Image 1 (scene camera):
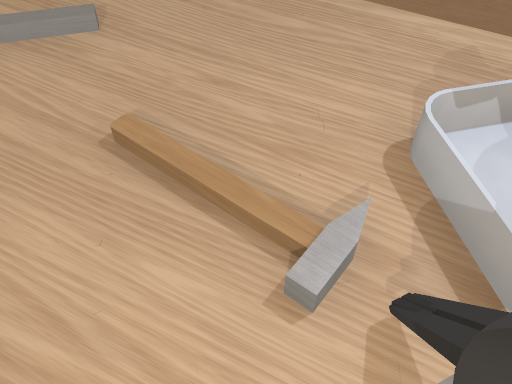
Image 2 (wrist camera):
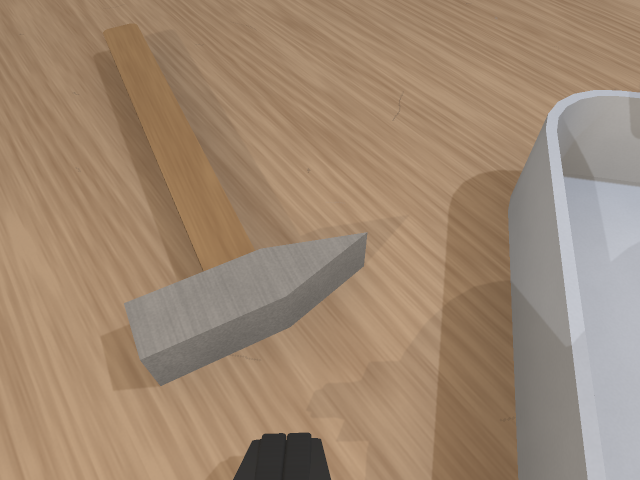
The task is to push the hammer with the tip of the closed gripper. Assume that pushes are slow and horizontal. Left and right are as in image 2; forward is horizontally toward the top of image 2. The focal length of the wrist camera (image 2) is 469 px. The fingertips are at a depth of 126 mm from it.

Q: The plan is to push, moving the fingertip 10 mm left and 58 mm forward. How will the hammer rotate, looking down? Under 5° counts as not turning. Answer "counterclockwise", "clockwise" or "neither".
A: counterclockwise

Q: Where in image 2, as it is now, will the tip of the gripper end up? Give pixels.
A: [264, 265]

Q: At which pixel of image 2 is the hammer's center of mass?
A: [227, 275]

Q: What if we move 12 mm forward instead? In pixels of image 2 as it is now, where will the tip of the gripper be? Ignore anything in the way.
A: [288, 399]
